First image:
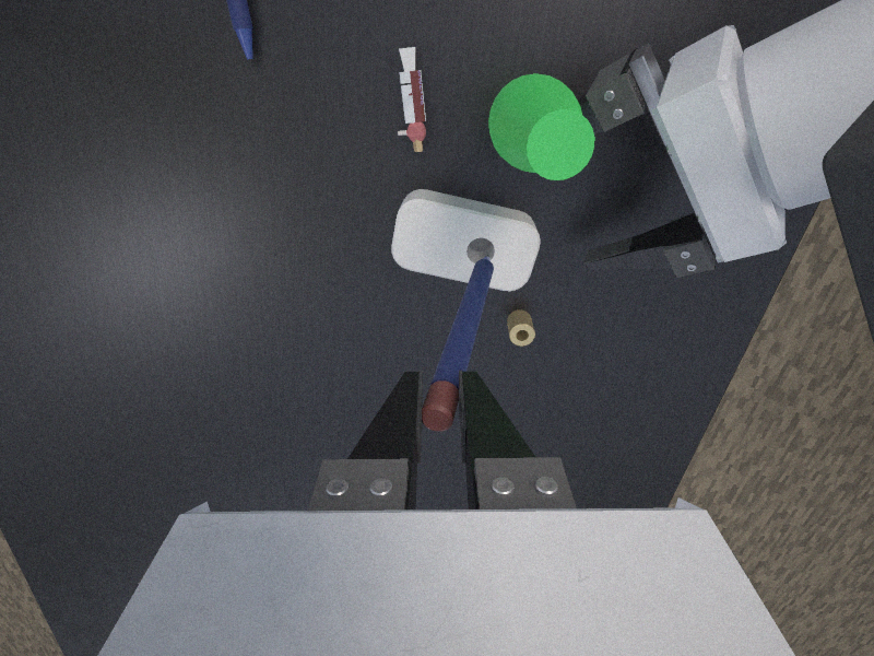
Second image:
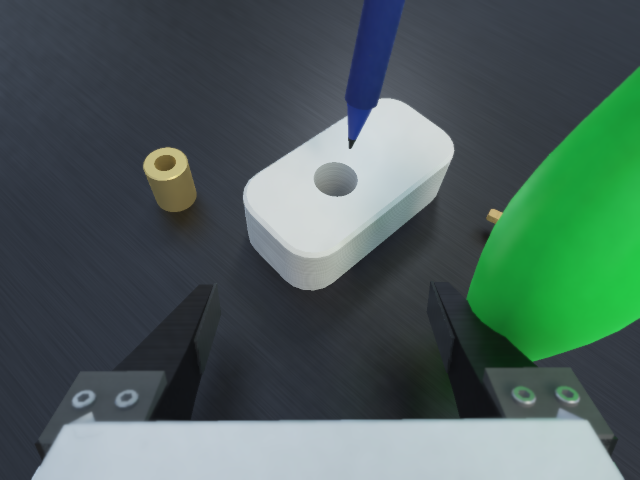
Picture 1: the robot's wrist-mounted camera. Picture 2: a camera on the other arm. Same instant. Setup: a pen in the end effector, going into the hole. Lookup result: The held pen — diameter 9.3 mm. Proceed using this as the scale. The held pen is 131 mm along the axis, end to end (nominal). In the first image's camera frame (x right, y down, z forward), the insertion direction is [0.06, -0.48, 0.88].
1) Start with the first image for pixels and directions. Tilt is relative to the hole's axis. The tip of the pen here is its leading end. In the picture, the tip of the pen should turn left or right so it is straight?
left
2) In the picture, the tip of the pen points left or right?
right
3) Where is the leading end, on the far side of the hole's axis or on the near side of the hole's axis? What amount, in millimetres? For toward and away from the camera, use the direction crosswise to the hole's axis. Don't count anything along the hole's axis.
near side, 4.8 mm
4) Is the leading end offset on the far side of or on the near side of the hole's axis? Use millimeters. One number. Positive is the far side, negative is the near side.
-4.8
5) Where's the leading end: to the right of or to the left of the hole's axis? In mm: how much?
right, 3.6 mm
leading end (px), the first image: (487, 255)
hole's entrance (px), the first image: (480, 251)
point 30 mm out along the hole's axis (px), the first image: (482, 271)
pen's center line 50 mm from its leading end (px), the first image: (474, 296)
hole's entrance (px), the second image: (335, 179)
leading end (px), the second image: (350, 148)
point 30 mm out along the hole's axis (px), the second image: (343, 113)
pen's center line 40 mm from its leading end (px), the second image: (380, 17)
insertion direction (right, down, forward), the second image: [-0.05, 0.53, 0.85]
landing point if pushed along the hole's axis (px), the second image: (343, 191)
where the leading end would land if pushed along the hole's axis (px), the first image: (486, 242)
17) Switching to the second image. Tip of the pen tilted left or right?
Left
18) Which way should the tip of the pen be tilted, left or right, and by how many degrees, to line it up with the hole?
Right, 3.8 degrees
